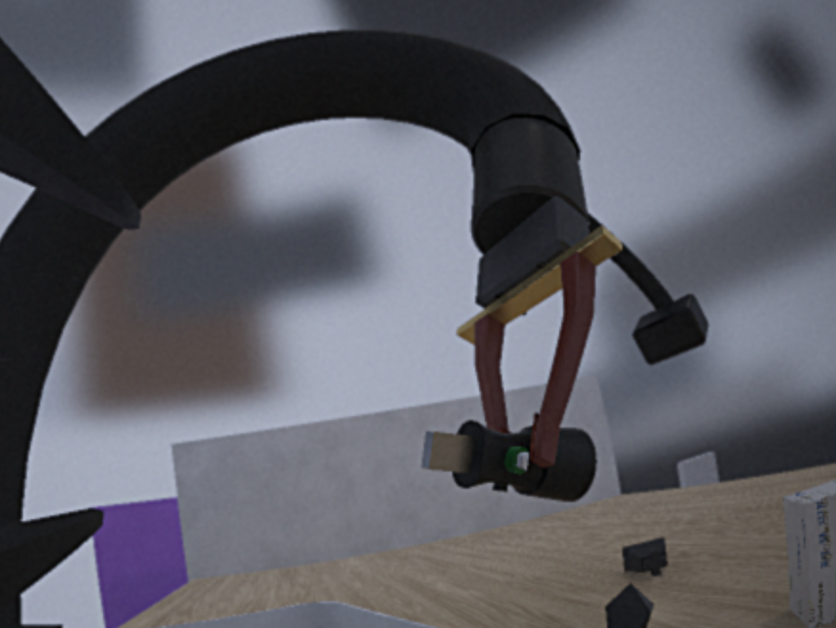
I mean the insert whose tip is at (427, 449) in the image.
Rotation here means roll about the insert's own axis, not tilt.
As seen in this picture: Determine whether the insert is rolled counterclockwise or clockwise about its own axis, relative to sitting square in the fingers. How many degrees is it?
clockwise, 18°
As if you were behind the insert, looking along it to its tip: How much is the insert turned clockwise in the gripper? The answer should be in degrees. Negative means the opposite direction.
-18
